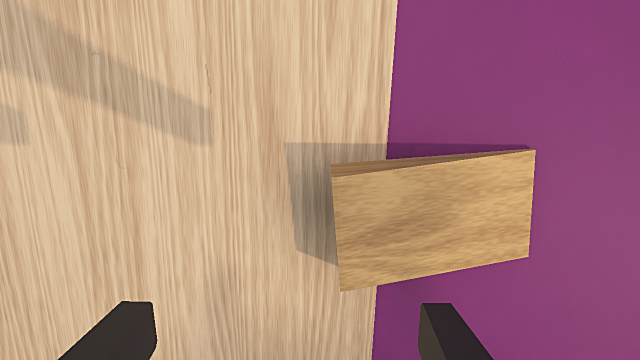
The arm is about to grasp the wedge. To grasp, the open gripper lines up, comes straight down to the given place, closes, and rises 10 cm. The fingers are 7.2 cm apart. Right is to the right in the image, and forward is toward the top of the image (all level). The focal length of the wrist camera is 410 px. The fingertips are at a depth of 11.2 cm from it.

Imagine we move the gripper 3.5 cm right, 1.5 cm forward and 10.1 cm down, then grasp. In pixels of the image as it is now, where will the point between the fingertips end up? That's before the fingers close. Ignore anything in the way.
(374, 172)

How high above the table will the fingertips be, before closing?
-1.4 cm

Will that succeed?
No.

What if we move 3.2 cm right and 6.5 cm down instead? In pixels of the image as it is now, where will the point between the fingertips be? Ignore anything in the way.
(376, 229)

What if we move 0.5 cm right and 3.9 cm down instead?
(309, 256)

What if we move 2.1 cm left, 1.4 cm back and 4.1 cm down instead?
(241, 288)
